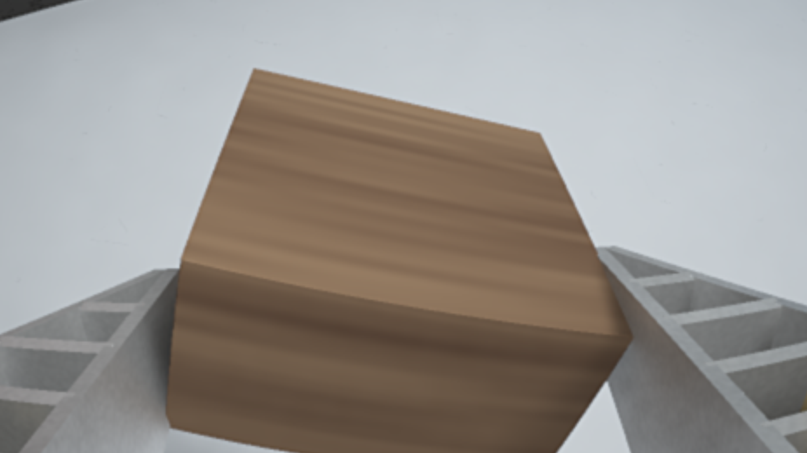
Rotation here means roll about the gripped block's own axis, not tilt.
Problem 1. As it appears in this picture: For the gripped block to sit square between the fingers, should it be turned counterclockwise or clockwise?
counterclockwise
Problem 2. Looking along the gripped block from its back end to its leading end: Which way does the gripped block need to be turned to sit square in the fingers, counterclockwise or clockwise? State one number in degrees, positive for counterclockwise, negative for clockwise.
+17
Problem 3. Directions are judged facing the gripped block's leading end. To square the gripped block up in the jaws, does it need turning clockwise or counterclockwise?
clockwise
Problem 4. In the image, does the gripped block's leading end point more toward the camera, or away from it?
away
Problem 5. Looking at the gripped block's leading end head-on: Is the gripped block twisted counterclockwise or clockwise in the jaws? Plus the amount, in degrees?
17° counterclockwise
